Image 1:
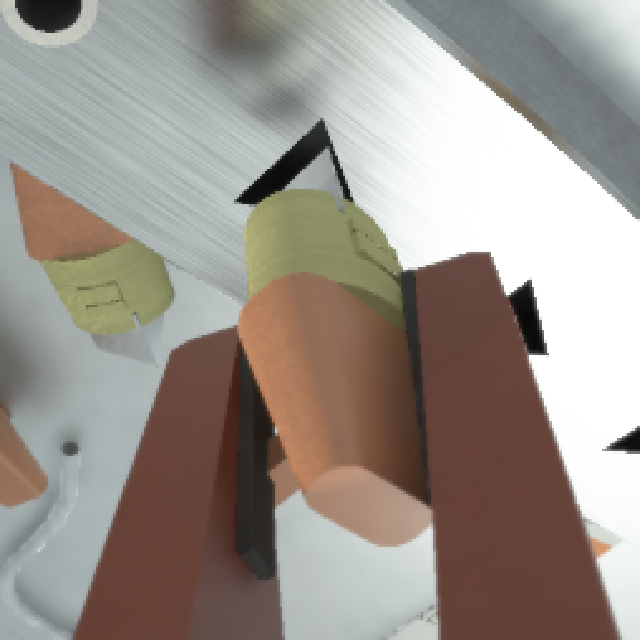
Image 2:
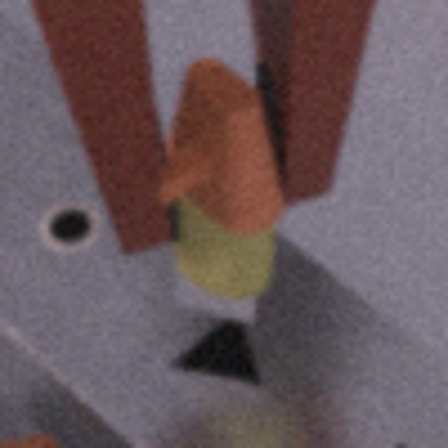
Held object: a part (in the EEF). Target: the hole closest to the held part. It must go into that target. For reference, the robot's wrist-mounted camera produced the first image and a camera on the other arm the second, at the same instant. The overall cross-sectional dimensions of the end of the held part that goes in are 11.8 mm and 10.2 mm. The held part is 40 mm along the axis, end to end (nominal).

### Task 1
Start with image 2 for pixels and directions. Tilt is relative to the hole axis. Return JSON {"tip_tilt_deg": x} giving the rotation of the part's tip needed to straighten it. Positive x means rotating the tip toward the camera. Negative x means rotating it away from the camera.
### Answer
{"tip_tilt_deg": -5}
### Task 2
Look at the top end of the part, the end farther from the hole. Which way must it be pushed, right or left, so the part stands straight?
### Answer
Left
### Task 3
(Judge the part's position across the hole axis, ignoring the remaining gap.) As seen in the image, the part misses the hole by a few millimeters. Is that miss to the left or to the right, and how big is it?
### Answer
To the right, 1 mm
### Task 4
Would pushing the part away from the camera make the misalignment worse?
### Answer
Yes
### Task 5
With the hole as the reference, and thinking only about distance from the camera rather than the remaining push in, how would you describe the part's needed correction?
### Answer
Closer to the camera
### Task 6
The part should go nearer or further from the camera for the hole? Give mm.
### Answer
Nearer, 4 mm.
